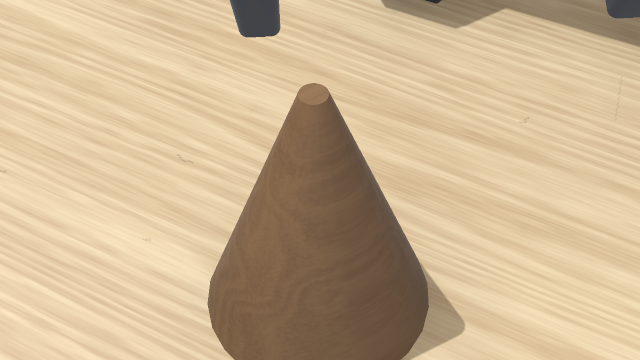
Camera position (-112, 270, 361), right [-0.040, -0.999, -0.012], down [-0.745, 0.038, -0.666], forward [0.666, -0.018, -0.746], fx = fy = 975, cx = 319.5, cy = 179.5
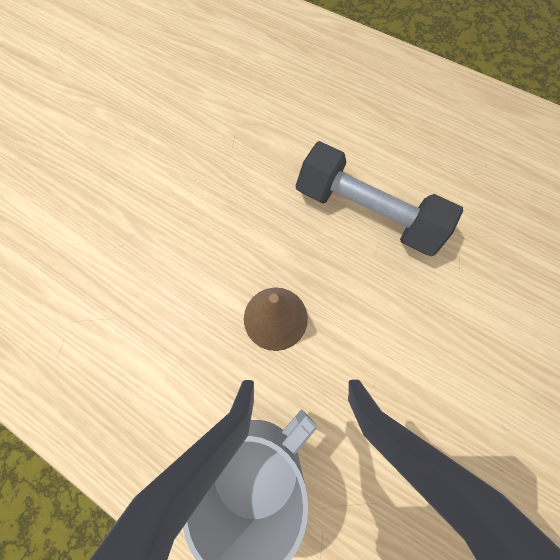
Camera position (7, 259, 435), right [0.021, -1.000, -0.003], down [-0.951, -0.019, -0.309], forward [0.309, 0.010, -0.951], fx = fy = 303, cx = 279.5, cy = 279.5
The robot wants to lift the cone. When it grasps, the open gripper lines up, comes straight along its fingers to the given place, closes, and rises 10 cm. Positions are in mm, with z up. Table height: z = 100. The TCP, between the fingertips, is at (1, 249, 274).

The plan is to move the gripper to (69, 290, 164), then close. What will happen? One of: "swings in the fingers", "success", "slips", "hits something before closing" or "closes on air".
hits something before closing
